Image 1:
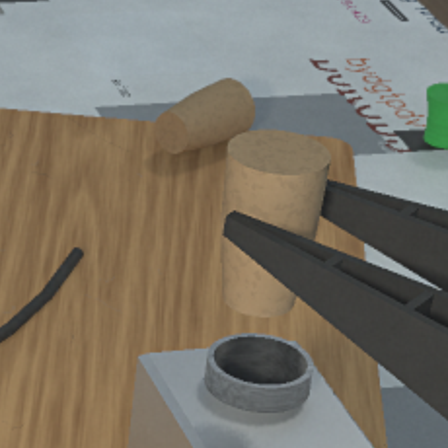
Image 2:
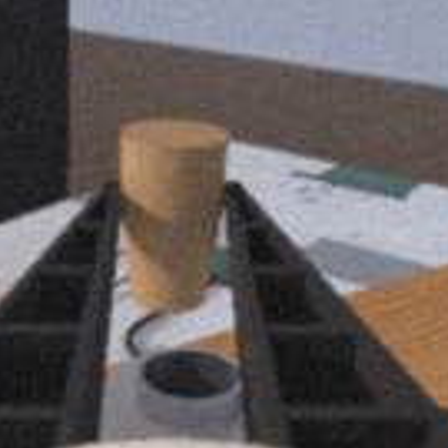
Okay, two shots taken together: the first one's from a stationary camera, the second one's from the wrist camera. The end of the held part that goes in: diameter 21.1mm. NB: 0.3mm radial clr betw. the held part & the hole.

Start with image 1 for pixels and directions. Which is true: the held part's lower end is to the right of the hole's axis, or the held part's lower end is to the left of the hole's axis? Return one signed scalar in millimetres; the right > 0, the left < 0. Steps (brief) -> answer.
Tip at [258, 299], hole at [260, 360]
Gap along the axis ≈ 18.7 mm
Pushed straight in, it lands at [248, 370]
Its miss has a component of 10.6 px to the left
Scale that way ≈ 4.39 px/mm
Offset = 10.6 / 4.39 = 2.4 mm
So: -2.4
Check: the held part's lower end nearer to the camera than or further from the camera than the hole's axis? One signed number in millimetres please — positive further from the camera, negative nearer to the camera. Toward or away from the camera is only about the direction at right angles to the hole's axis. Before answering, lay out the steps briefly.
Image 1: tip at [258, 299], hole at [260, 360]
Image 2: tip at [168, 297], hole at [190, 373]
Let g be the gap along the axis, d the offset away from image 1's camera, and s the offset to the right in image 1
s ≈ -2.4 mm
In image 1 it looks 13.5 mm out along the axis: 0.86 g + 0.51 d = 13.5
In image 2 it looks -5.7 mm across the axis (right is positive): 0.84 d + 0.54 s = -5.7
Solving: g = 18.8 mm, d = -5.2 mm
So: -5.2
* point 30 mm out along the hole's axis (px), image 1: [276, 245]
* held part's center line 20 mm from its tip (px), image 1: [269, 220]
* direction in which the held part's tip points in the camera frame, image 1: [-0.05, 0.85, 0.52]
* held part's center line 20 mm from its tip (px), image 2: [171, 210]
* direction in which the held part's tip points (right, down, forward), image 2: [-0.04, 0.95, 0.31]
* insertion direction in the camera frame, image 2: [-0.04, 0.95, 0.31]
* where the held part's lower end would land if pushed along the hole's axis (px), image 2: [165, 374]
